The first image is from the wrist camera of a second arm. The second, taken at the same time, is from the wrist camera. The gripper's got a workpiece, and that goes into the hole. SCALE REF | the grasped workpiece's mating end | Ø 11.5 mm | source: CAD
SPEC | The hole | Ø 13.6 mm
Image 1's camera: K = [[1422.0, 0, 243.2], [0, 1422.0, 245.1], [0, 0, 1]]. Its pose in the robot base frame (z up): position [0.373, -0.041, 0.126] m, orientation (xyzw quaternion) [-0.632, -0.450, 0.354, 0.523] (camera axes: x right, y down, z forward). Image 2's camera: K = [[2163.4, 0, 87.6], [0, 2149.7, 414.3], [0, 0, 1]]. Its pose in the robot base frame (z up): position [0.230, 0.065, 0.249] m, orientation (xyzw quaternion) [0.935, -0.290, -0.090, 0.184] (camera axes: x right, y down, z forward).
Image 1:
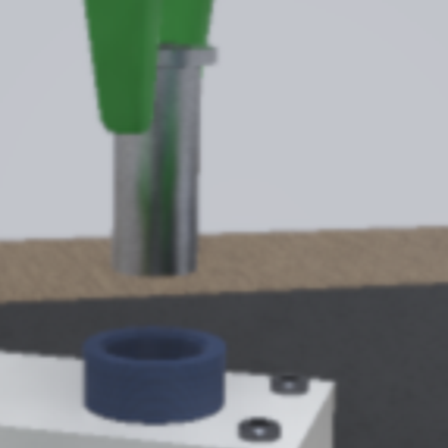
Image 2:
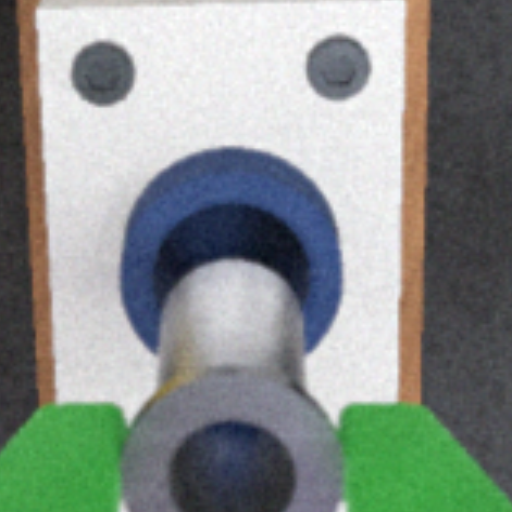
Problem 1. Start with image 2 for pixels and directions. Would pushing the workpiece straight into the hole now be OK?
Yes. It's lined up and straight, so slide it straight in.
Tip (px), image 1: (154, 267)
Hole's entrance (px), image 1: (155, 345)
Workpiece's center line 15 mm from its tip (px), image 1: (156, 156)
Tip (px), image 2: (231, 327)
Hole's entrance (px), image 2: (231, 281)
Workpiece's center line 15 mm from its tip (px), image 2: (231, 398)
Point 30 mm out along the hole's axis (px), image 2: (230, 419)
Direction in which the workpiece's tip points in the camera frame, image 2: [0.06, -0.39, 0.92]
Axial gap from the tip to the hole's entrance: 11 mm
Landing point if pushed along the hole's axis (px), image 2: (231, 282)
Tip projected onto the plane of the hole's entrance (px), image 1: (153, 345)
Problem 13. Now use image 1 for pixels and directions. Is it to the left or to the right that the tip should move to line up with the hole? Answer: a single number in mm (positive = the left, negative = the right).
0
